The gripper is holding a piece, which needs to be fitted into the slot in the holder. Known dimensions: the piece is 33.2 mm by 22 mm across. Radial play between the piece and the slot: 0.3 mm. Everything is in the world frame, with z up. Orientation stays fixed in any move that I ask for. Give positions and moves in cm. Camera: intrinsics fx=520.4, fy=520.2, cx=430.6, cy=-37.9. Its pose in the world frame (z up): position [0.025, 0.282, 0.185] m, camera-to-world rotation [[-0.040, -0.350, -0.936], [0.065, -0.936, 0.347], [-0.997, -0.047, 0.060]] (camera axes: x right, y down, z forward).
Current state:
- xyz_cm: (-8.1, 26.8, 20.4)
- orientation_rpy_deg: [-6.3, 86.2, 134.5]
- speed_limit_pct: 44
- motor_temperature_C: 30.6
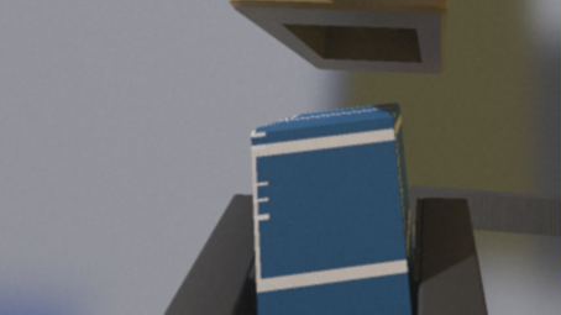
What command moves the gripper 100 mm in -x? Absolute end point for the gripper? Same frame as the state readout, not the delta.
(-18.1, 26.8, 20.4)
